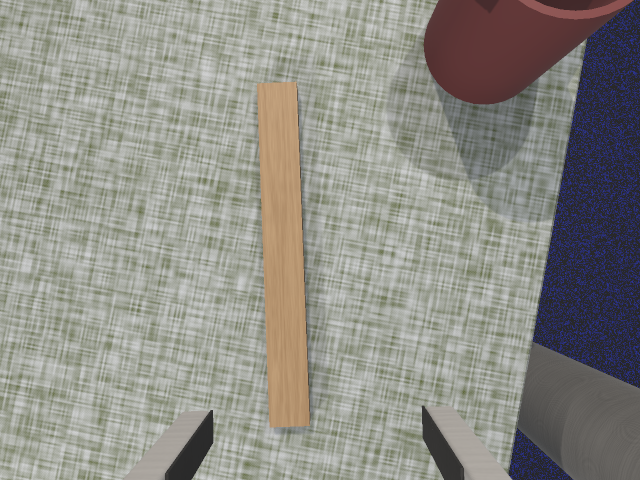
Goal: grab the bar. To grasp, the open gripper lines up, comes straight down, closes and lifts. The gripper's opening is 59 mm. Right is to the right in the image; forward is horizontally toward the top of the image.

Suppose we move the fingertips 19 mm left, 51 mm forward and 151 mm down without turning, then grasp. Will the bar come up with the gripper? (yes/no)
yes

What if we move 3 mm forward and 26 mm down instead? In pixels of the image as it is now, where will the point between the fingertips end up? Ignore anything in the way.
[318, 385]

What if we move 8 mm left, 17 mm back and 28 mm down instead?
[295, 442]
